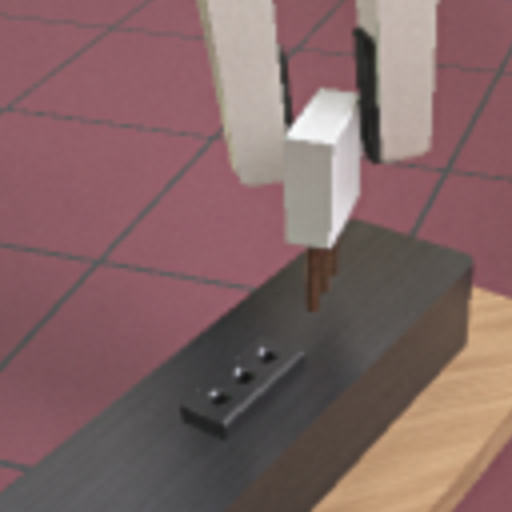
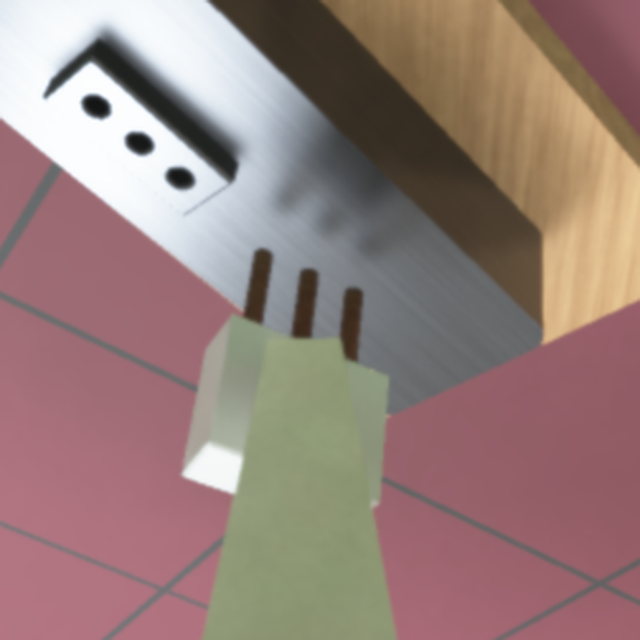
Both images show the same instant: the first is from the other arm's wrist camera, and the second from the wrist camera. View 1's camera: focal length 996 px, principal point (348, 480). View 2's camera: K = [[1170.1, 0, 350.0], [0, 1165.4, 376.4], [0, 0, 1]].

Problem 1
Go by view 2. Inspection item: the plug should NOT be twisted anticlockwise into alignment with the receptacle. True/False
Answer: True
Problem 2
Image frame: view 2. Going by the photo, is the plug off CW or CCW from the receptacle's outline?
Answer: It's off 19.2° CCW.
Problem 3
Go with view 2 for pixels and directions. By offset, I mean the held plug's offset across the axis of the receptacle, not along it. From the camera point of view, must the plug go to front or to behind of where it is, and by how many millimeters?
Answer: To front, 9.9 mm
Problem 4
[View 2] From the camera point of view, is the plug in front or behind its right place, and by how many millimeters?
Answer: Behind, 9.9 mm
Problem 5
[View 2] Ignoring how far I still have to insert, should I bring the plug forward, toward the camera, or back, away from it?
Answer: I should bring it forward.
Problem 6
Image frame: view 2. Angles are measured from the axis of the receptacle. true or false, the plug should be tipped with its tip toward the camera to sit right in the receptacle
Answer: false
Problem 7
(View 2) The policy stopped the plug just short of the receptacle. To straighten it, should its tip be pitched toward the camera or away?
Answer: Its tip should be pitched away from the camera.
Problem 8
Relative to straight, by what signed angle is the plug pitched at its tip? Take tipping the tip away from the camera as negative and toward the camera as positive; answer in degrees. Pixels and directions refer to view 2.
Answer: +2.8°
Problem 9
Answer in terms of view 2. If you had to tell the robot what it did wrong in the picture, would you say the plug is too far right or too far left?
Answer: I'd say it's too far right.
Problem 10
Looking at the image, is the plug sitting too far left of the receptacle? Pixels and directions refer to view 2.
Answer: No
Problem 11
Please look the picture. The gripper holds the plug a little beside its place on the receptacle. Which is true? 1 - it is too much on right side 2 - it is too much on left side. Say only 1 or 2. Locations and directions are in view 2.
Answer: 1
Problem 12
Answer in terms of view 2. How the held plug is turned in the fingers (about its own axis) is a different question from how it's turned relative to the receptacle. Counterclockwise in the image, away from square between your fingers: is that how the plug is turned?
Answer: No
